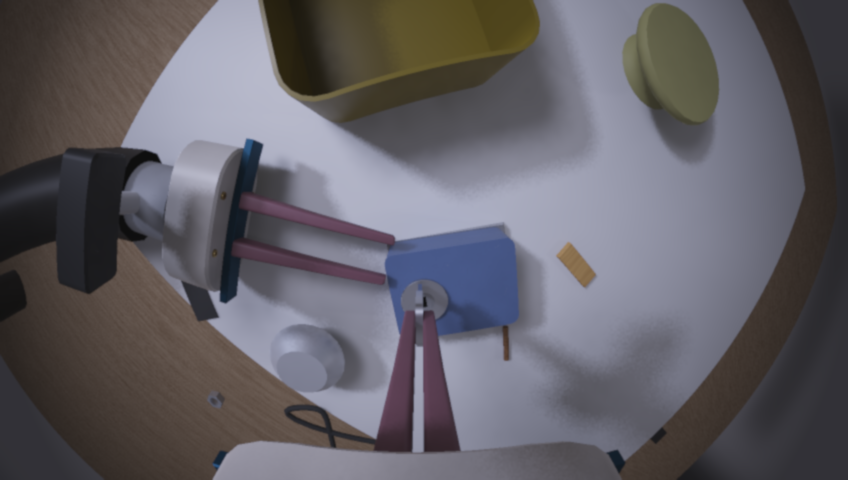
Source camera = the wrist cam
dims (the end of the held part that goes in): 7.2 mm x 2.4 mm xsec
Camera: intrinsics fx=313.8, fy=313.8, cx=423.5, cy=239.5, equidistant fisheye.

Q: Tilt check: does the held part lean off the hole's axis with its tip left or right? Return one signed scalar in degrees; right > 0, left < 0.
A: 0.0
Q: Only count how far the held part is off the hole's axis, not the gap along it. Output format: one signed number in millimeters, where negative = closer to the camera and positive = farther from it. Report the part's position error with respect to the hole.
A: -10.8
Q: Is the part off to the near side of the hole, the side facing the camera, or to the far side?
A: near
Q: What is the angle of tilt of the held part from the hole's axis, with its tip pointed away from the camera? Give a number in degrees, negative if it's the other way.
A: 0.0
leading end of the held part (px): [420, 287]
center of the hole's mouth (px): [424, 302]
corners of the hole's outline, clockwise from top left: [421, 297], [425, 296], [427, 306], [423, 307]
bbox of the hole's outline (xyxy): [421, 296, 427, 307]
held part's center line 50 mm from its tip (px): [419, 328]
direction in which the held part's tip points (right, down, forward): [-0.01, -0.25, 0.97]
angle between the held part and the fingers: 0.0 degrees
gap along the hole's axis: 1.5 mm
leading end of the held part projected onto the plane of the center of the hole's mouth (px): [420, 286]
